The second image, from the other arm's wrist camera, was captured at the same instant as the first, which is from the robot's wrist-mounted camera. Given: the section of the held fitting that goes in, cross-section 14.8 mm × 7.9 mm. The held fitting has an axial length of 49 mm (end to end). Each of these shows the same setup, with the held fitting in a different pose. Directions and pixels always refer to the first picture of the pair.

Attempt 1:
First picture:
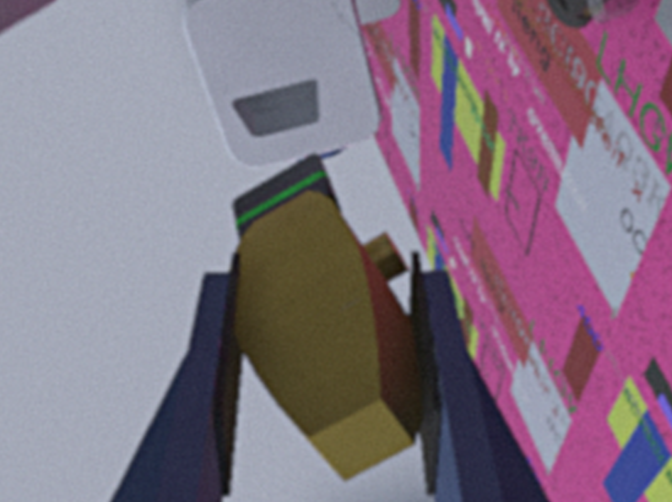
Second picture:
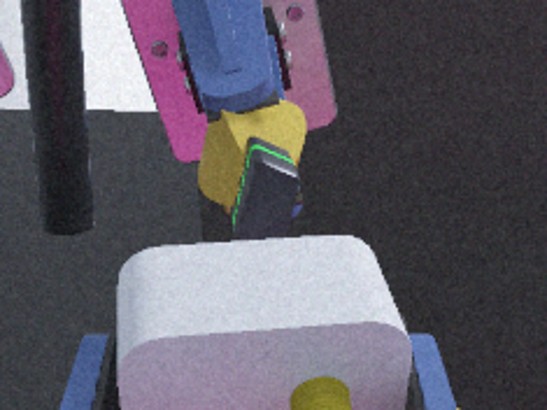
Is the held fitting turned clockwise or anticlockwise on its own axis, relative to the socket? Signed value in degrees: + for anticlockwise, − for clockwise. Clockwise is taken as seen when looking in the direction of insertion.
14

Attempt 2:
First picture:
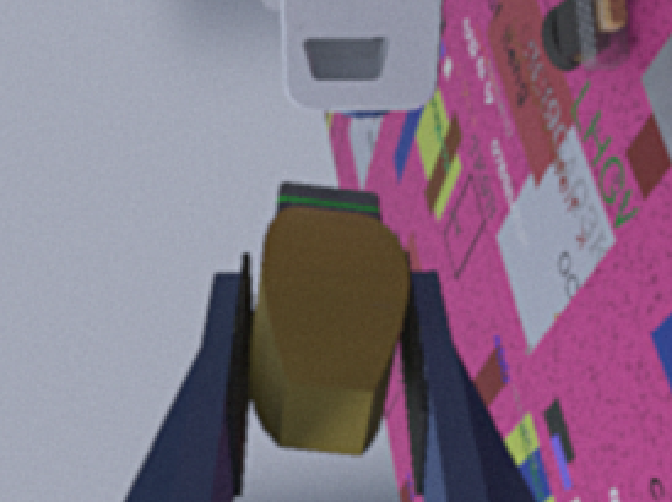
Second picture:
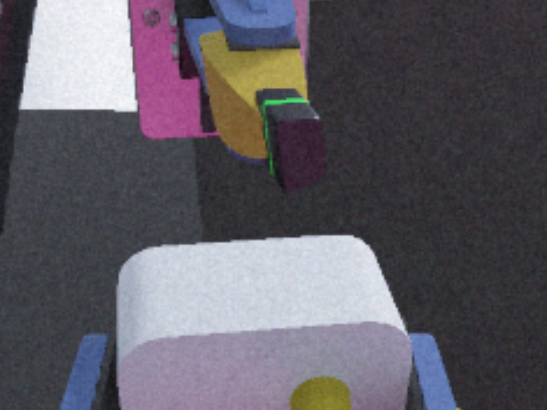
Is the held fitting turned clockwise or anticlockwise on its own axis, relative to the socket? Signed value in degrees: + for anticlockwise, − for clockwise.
-8

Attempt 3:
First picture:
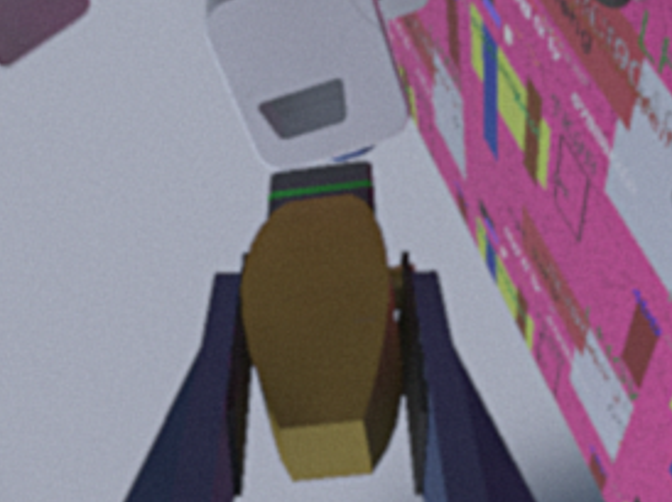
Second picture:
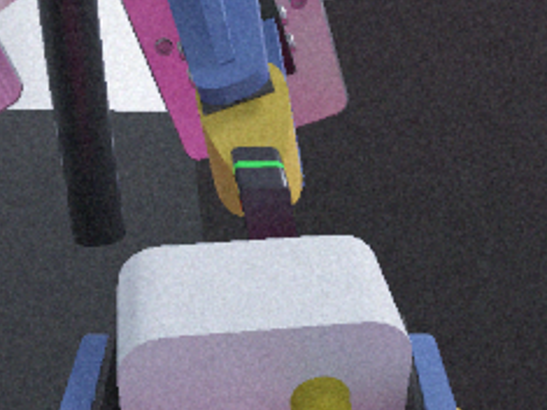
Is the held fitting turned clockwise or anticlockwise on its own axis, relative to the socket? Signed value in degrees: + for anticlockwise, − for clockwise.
-10

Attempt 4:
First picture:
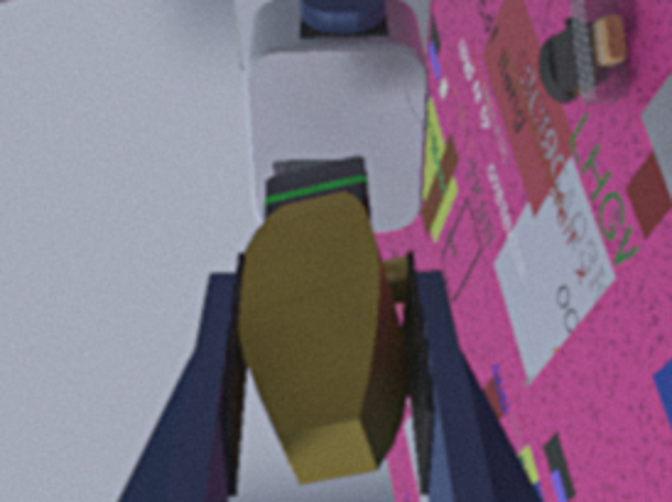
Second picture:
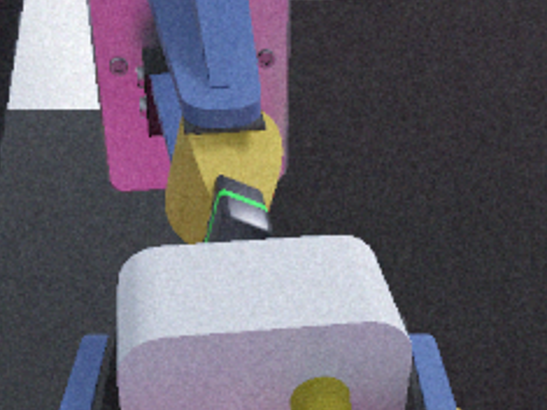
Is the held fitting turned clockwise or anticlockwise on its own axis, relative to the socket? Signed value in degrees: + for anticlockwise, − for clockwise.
14
